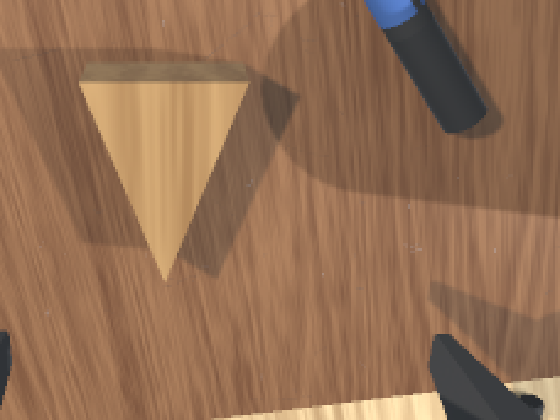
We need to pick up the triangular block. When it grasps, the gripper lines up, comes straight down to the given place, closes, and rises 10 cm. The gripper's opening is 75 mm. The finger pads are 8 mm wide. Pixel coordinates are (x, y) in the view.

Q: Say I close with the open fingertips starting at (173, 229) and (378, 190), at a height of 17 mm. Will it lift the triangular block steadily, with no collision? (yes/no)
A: no
